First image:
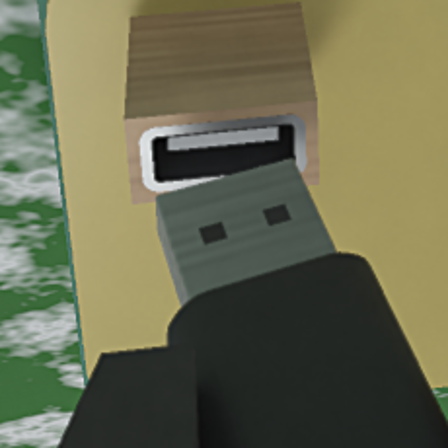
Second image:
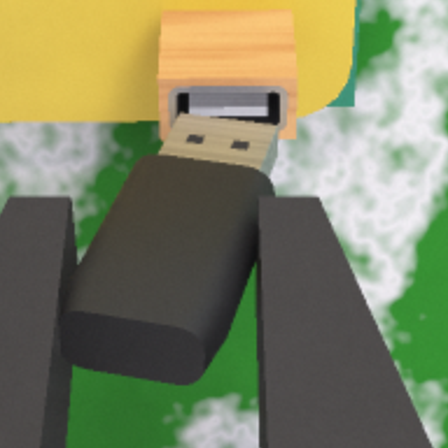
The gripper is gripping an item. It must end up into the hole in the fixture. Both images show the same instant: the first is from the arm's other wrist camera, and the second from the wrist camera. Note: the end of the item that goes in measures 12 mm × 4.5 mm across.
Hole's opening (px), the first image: [224, 152]
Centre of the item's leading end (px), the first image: [226, 194]
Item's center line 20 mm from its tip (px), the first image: [304, 394]
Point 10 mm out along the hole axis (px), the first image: [228, 234]
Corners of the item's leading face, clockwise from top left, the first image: [154, 193], [293, 155], [293, 194], [156, 233]
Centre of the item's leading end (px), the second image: [228, 134]
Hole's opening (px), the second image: [228, 109]
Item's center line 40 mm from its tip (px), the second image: [131, 344]
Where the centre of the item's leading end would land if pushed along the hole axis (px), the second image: [228, 109]
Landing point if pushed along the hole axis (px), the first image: [223, 153]
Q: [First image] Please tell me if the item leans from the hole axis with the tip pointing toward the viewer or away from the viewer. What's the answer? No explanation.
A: Toward
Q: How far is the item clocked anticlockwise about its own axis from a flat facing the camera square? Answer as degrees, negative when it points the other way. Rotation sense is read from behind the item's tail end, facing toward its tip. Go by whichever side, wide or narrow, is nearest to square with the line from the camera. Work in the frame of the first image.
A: -14
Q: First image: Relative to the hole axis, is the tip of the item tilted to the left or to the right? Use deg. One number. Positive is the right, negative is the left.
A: -14
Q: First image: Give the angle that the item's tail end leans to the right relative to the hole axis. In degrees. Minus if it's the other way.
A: 14
